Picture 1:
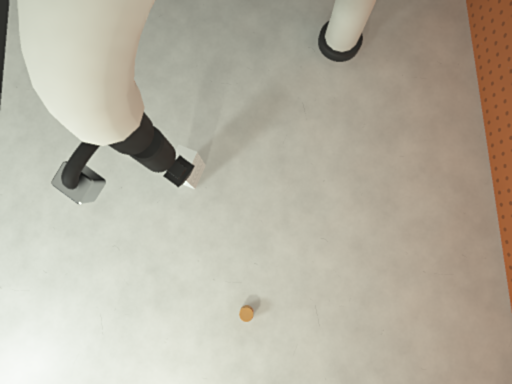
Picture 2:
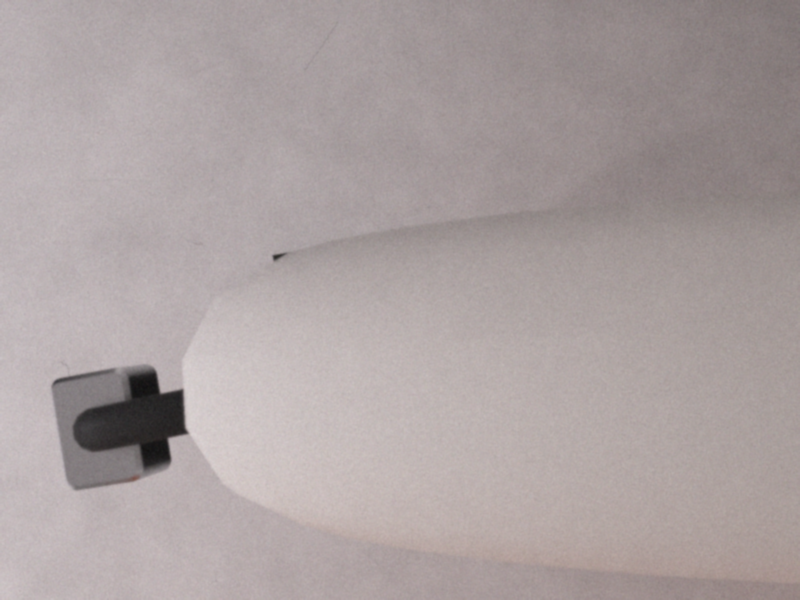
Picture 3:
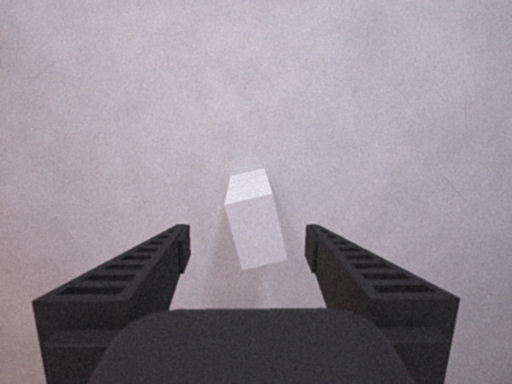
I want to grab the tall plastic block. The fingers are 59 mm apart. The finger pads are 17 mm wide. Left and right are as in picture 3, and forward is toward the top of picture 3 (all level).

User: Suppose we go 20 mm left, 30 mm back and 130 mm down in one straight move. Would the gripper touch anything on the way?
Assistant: Yes.
